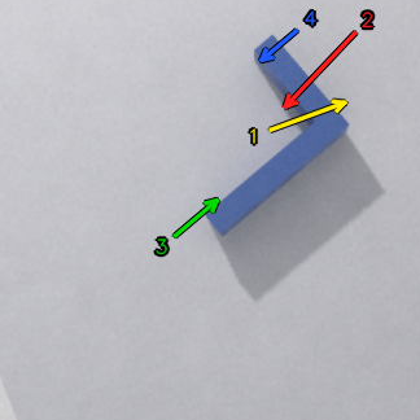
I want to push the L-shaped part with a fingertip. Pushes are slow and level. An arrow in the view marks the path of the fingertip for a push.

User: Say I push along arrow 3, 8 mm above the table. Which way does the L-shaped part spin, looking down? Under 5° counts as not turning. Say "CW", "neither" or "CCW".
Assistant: neither
